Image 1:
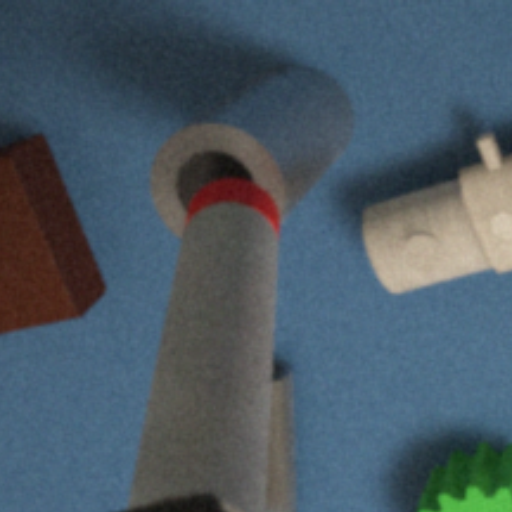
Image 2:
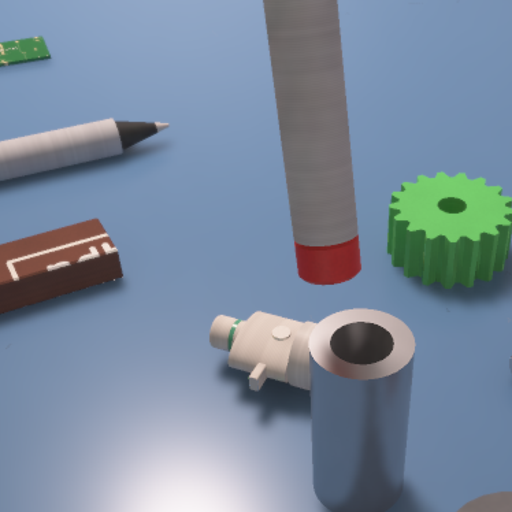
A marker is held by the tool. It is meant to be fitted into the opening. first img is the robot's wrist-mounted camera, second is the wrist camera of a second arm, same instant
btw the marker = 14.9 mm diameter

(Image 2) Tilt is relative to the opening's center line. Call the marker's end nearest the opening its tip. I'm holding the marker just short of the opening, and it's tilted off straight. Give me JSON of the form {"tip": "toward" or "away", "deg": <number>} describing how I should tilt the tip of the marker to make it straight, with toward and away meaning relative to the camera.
{"tip": "away", "deg": 16}
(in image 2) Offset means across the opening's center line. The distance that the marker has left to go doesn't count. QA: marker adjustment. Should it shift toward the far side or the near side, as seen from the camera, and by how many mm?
Near side, 5.4 mm
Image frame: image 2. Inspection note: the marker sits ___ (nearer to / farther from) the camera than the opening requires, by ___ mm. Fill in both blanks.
Farther from, 5.4 mm
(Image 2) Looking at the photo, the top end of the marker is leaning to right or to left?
left
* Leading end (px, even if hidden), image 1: (233, 216)
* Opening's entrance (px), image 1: (216, 190)
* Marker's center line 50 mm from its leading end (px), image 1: (209, 406)
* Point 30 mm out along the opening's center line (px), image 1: (148, 253)
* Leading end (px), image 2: (330, 274)
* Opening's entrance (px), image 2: (361, 342)
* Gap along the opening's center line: 0.0164 m
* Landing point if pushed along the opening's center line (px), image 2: (330, 327)
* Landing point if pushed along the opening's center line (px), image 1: (264, 184)
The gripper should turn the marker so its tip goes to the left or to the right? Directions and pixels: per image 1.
So the tip goes to the right.
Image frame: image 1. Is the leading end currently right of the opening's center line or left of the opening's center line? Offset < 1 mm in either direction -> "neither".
Right
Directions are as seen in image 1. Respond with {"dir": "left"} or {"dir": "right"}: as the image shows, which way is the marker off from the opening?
{"dir": "right"}
